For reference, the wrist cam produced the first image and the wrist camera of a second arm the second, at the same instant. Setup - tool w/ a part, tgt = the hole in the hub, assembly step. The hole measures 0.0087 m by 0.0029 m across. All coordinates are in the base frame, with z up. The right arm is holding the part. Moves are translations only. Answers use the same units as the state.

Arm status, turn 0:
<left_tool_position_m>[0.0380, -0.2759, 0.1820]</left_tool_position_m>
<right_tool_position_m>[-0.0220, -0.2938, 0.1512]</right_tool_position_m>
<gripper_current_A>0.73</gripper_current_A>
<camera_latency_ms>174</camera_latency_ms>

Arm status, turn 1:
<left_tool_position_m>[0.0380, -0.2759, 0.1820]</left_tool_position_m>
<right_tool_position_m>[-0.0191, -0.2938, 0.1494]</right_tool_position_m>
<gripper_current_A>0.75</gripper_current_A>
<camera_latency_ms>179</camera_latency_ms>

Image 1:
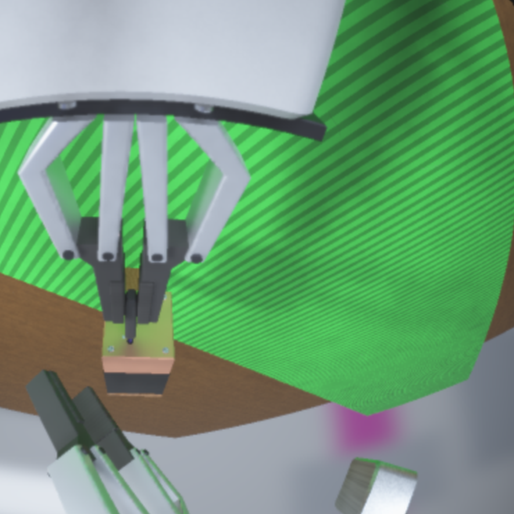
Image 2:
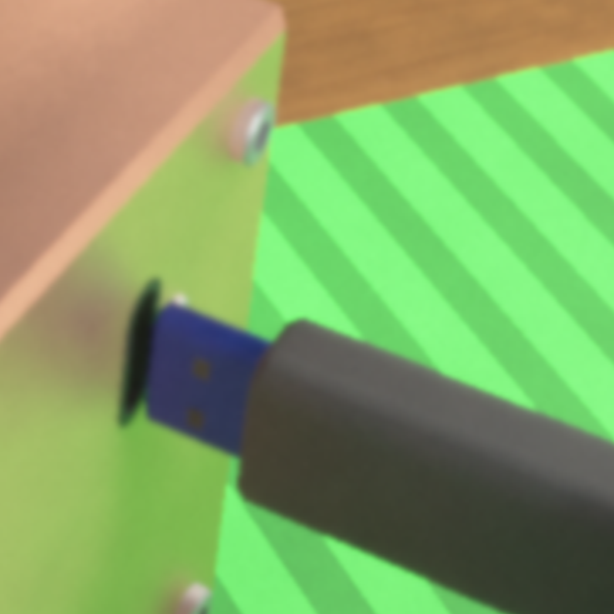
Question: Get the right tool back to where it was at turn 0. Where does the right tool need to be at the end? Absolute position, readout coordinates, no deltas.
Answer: [-0.0220, -0.2938, 0.1512]
